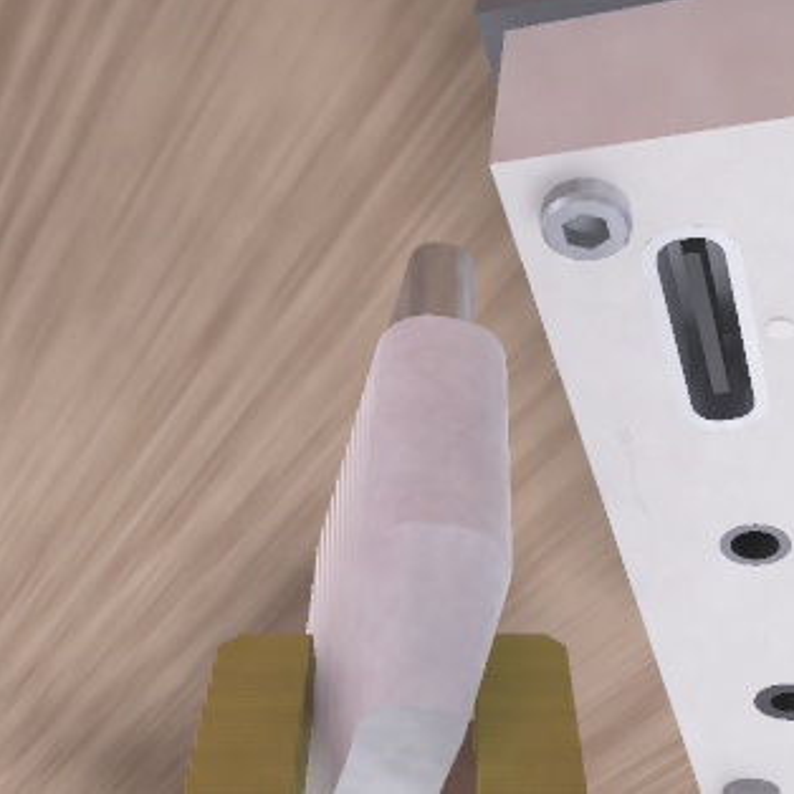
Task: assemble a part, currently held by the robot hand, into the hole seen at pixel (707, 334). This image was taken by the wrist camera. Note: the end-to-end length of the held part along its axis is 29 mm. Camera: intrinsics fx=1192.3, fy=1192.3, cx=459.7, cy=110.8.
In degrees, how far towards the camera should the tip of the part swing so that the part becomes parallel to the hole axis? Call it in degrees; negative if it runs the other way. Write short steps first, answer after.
If it were straight, the part would be seen about 49° from end-on
It's seen about 43° from end-on
Its rear end leans 49 - 43 = 6° nearer to the camera, so its tip points further from the camera
So: 6
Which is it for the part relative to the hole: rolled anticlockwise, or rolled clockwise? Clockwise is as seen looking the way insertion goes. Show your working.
Across its tip, its midline runs from (382, 345) to (443, 357)
Matched to the hole, that would run from (383, 357) to (443, 345)
So it's rolled about 30° clockwise
So: clockwise
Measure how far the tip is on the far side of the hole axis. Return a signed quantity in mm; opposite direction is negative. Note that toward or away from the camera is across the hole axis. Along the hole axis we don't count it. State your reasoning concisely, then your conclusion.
Tip at (413, 351), hole at (707, 334)
Gap along the axis ≈ 9.1 mm
Pushed straight in, it lands at (428, 256)
Its miss has a component of 66.3 px nearer to the camera
Scale that way ≈ 9.63 px/mm
Offset = 66.3 / 9.63 = 6.9 mm
So: -6.9
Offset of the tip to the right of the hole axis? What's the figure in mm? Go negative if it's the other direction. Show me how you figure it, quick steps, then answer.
Tip at (413, 351), hole at (707, 334)
Gap along the axis ≈ 9.1 mm
Pushed straight in, it lands at (428, 256)
Its miss has a component of 280.9 px to the left
Scale that way ≈ 13.7 px/mm
Offset = 280.9 / 13.7 = 20.5 mm
So: -20.5
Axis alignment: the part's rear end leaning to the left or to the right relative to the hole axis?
right
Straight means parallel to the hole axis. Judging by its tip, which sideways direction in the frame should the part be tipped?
Right
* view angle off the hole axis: 48°
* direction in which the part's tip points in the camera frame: [0.01, -0.53, 0.85]
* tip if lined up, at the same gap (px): (717, 434)
